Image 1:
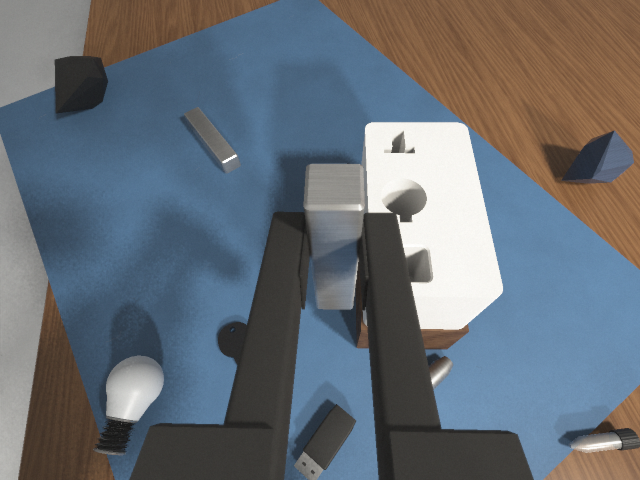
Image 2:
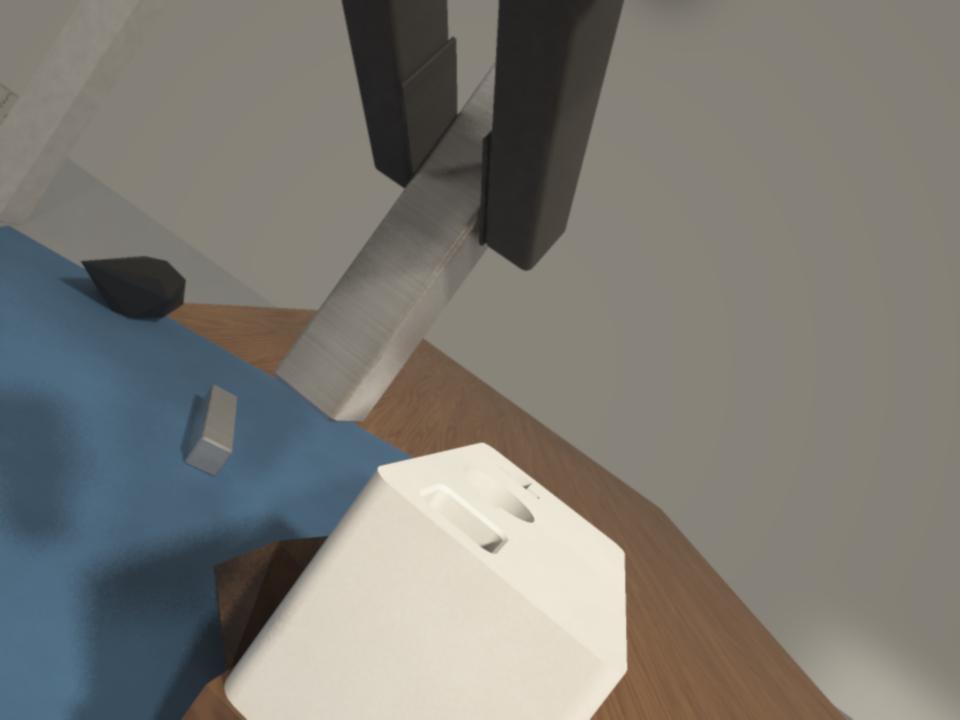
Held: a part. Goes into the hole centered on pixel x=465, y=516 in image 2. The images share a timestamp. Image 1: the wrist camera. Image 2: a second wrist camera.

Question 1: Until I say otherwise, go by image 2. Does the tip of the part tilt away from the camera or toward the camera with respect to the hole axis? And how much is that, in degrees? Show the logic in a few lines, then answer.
If it were straight, the part would be seen about 75° from end-on
It's seen about 77° from end-on
Its tail end leans 77 - 75 = 2° away from the camera, so its tip points toward the camera
So: Toward, 2 deg
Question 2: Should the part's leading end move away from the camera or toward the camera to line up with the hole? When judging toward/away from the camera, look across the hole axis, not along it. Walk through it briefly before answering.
Image 2: tip at (317, 401), hole at (465, 516)
Image 1: tip at (334, 293), hole at (410, 263)
Let g be the gap along the axis, d the offset away from image 2's camera, and s the offset to the right in image 2
s ≈ -35.7 mm
In image 2 it looks 0.2 mm out along the axis: 0.96 g + 0.26 d + 0.04 s = 0.2
In image 1 it looks -23.0 mm across the axis (right is positive): -0.63 d + 0.77 s = -23.0
Solving: g = 3.6 mm, d = -7.1 mm
So: Away
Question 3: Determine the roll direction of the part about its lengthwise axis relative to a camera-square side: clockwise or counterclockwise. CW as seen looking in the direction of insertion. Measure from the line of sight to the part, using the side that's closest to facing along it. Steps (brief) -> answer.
Across its tip, its midline runs from (292, 380) to (343, 422)
Square to the camera, that would run from (288, 381) to (346, 420)
So it's rolled about 22° clockwise
So: Clockwise
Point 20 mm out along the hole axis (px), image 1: (419, 241)
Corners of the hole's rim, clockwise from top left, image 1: (389, 245), (427, 246), (431, 281), (392, 281)
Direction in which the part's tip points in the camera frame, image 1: [0.02, 0.51, 0.86]
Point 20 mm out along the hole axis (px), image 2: (525, 435)
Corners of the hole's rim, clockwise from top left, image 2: (419, 495), (443, 484), (506, 535), (490, 553)
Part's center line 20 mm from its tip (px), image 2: (380, 313)
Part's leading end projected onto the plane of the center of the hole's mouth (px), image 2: (306, 416)
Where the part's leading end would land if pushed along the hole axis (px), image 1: (334, 295)
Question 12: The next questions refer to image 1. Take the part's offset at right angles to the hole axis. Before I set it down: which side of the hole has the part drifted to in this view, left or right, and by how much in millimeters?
Left, 27.8 millimeters
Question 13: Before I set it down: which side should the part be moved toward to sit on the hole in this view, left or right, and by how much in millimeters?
Right, 27.8 millimeters
